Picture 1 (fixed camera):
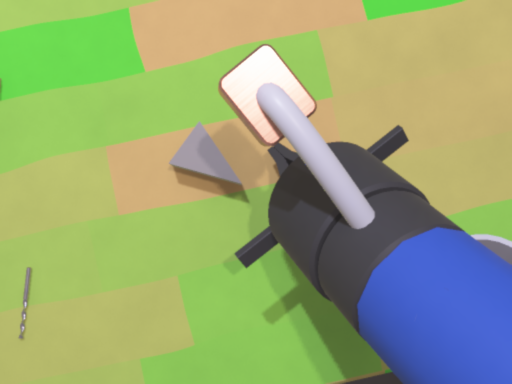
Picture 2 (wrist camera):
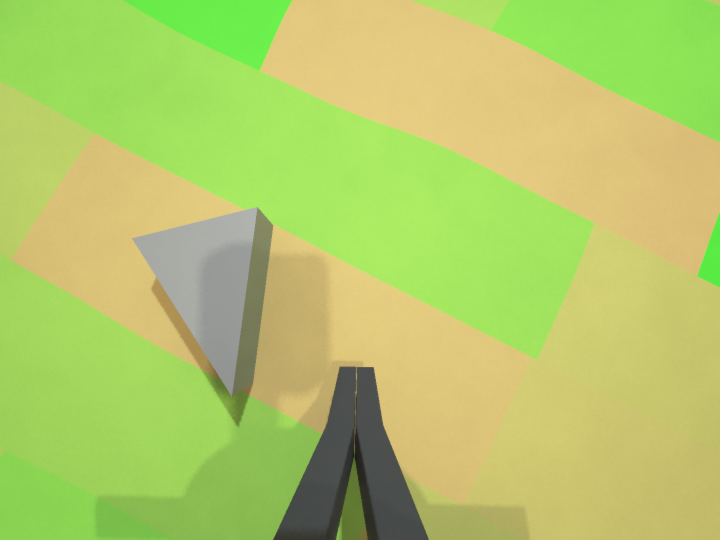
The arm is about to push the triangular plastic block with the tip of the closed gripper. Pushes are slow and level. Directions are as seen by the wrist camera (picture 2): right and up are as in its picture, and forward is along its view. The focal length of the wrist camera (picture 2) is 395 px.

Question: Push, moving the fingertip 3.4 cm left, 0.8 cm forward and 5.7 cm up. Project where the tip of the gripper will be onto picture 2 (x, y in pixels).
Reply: (250, 197)

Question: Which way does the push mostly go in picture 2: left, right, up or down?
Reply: up

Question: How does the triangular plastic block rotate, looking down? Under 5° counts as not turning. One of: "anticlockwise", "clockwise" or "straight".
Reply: anticlockwise
